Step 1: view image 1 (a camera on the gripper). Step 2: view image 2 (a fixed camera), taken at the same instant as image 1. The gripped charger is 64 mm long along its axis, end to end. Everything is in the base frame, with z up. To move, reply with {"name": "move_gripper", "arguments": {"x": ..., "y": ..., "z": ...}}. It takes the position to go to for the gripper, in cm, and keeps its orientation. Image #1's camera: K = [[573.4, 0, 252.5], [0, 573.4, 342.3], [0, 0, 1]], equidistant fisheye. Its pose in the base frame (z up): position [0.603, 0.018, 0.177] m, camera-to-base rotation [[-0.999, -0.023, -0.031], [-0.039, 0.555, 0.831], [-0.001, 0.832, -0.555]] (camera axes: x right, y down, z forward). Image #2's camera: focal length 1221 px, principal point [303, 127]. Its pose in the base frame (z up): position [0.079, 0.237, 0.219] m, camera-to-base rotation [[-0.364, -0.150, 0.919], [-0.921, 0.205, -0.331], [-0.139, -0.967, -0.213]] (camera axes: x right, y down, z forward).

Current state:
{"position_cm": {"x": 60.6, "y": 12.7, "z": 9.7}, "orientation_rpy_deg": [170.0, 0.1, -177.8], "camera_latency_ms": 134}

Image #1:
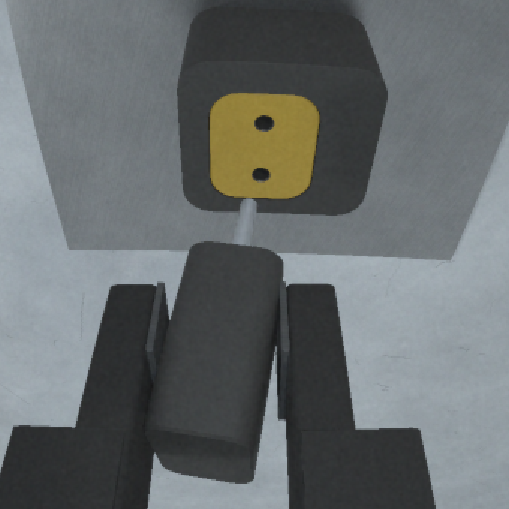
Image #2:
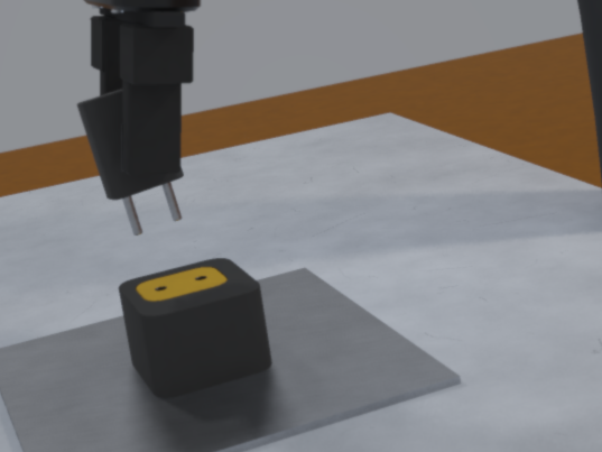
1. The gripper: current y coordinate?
12.7
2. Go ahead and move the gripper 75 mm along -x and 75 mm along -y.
{"name": "move_gripper", "arguments": {"x": 53.1, "y": 5.2, "z": 9.7}}
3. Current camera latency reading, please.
134 ms
